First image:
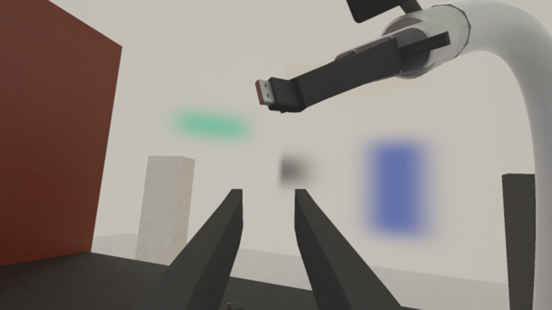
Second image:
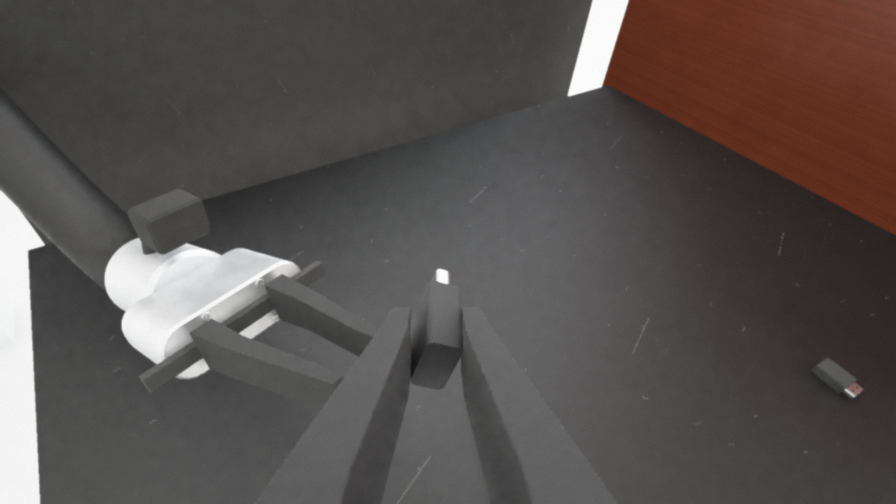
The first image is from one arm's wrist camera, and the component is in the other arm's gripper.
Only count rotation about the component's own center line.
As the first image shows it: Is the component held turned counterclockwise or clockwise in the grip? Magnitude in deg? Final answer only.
18.7 deg counterclockwise

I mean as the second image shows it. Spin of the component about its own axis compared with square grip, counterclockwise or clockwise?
Clockwise

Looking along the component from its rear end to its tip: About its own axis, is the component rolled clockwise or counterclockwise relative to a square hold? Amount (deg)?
18.7 deg clockwise

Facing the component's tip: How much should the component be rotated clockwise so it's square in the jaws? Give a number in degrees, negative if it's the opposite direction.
18.7
